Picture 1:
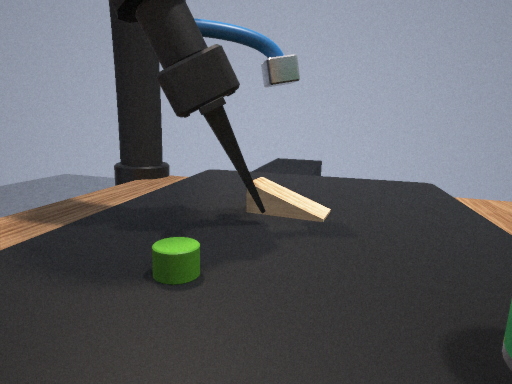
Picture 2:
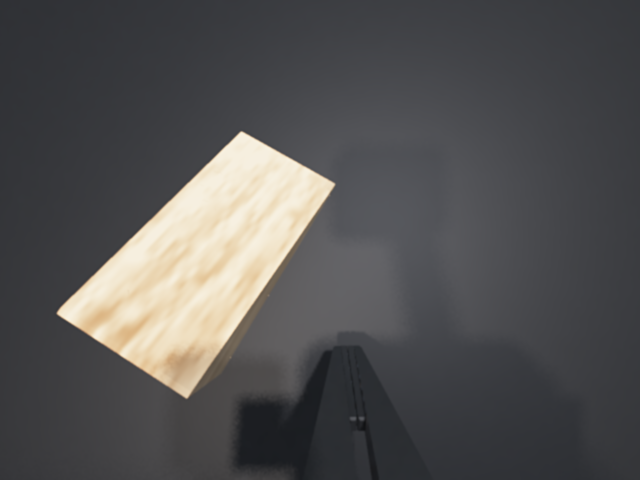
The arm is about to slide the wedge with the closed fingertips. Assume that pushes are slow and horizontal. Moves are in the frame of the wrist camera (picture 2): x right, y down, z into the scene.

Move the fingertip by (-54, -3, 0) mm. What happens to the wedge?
It slides, and turns clockwise by about 20° (seen from above).

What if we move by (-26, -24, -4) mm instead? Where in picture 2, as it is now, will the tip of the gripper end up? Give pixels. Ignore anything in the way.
(269, 281)
